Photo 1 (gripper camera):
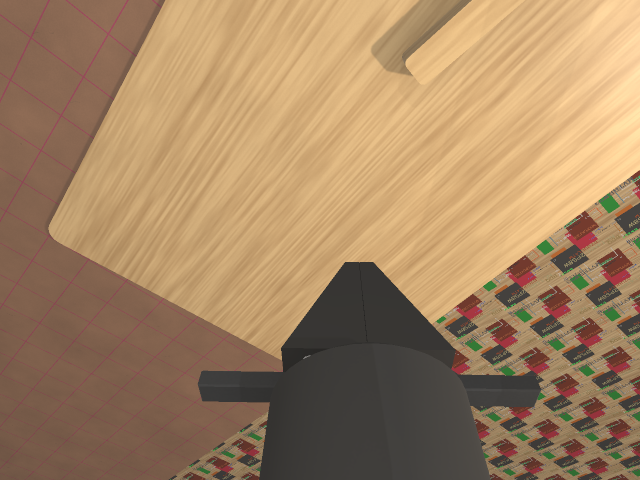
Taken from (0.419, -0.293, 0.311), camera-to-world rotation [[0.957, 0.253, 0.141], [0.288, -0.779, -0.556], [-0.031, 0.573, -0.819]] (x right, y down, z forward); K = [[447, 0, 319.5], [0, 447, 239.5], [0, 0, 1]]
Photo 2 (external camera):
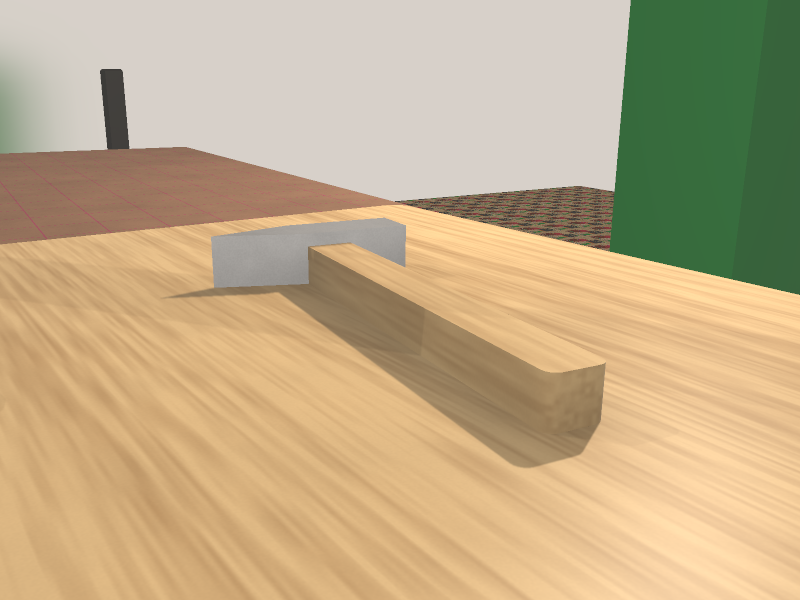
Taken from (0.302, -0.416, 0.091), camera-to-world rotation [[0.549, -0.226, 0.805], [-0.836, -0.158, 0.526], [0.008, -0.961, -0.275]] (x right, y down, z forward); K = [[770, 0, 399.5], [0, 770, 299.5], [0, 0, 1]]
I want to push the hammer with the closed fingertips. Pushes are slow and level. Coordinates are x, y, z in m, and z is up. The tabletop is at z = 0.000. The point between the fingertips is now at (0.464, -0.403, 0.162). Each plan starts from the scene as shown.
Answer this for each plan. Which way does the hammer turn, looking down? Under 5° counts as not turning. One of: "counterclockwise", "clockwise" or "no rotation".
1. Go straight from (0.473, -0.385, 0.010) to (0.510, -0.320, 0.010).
no rotation
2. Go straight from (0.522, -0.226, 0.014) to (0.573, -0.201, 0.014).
counterclockwise
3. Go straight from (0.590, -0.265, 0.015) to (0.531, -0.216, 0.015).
clockwise
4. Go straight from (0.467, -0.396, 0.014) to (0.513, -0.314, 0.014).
no rotation
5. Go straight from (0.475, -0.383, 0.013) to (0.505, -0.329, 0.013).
no rotation
